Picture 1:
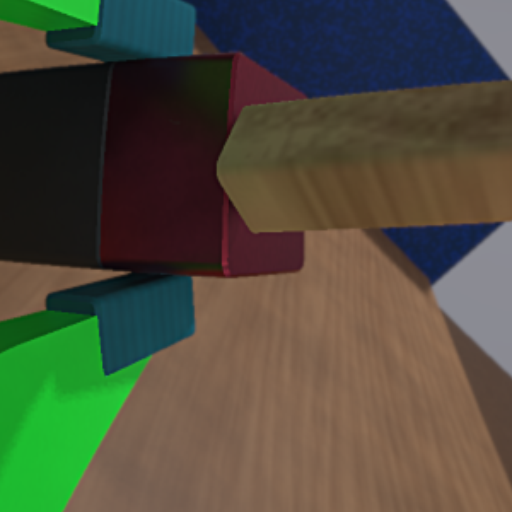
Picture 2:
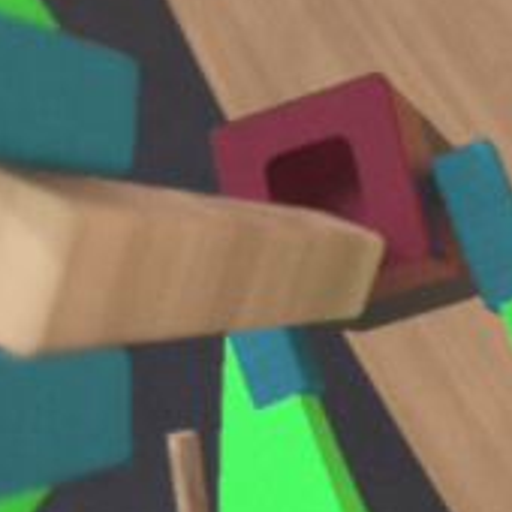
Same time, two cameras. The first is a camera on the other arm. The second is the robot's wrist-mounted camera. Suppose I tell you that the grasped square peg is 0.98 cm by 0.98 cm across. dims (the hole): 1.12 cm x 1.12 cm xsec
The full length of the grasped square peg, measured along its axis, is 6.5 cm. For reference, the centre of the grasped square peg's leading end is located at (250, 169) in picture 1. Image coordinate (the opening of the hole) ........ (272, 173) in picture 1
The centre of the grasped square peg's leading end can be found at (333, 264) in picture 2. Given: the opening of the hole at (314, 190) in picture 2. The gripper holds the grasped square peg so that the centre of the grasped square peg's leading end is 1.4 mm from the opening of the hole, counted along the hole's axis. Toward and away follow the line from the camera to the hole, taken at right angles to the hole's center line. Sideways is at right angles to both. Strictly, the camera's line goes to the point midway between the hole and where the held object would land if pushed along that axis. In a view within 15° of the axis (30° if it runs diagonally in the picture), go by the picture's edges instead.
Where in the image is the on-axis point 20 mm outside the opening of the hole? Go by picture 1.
(445, 173)

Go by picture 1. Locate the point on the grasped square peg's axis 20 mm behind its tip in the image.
(440, 155)

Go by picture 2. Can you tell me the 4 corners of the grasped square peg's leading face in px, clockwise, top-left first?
(310, 208), (387, 238), (358, 321), (282, 290)

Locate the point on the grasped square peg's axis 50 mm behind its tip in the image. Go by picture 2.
(111, 259)

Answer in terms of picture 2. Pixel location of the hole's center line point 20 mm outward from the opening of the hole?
(250, 155)

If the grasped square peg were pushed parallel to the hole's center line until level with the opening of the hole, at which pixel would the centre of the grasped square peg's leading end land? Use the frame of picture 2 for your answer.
(337, 265)

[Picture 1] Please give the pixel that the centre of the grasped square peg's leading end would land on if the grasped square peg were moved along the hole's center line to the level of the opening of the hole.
(238, 169)

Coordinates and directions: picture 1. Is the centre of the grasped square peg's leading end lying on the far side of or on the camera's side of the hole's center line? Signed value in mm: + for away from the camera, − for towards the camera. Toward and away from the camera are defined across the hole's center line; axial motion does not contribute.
-9.2

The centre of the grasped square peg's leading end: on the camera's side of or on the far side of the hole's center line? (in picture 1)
Camera's side

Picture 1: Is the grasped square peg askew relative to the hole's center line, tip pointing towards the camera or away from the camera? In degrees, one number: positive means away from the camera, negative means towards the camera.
5

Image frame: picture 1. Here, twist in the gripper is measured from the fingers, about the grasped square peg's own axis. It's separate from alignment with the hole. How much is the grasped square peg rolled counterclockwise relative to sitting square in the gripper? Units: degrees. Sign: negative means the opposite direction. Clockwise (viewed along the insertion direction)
-19

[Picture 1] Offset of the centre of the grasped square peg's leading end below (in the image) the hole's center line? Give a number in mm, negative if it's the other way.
-0.5

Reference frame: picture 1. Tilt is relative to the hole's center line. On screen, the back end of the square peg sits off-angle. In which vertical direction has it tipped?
Up

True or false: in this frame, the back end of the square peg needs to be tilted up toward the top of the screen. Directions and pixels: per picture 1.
False
